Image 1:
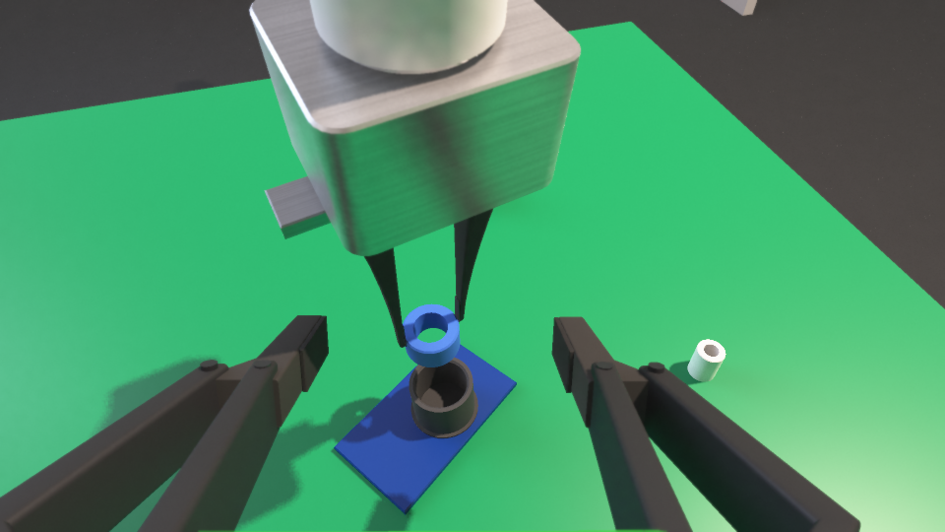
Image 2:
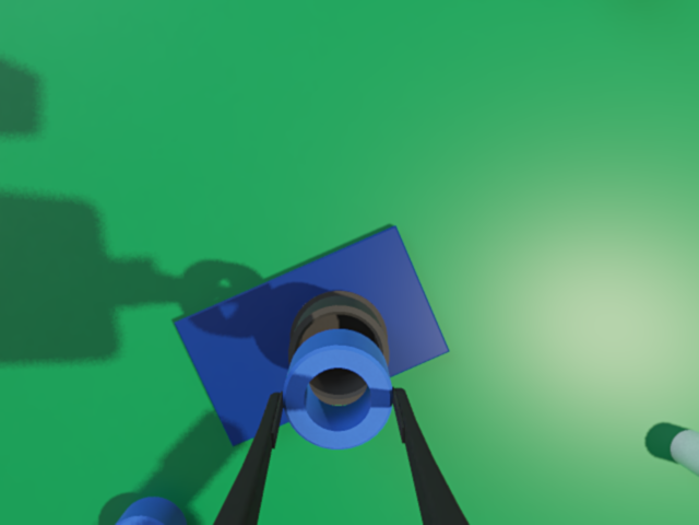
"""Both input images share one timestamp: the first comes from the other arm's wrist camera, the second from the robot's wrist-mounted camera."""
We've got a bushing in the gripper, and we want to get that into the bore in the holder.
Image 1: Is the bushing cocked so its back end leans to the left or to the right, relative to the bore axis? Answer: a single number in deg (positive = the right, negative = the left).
1
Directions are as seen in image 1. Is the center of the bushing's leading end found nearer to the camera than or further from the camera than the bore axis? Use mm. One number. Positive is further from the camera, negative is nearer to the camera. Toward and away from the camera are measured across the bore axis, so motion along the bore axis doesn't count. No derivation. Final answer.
2.6
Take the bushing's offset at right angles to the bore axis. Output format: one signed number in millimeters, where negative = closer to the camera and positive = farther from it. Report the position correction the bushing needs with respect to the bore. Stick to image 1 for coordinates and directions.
-2.6
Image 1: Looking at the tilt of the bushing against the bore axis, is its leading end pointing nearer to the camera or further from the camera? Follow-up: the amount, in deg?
5° further
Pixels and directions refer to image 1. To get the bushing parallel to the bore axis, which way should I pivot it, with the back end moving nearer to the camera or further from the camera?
Further
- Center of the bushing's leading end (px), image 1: (432, 342)
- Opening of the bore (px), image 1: (440, 382)
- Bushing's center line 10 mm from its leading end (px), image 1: (431, 332)
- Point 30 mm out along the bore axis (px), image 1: (436, 352)
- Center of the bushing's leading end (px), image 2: (338, 377)
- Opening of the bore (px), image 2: (338, 355)
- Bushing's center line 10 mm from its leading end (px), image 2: (338, 391)
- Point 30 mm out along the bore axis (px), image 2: (339, 380)
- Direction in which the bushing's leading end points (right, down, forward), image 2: [-0.02, -0.17, 0.99]
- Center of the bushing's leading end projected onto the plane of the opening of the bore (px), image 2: (338, 347)
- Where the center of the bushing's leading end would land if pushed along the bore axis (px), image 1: (438, 378)
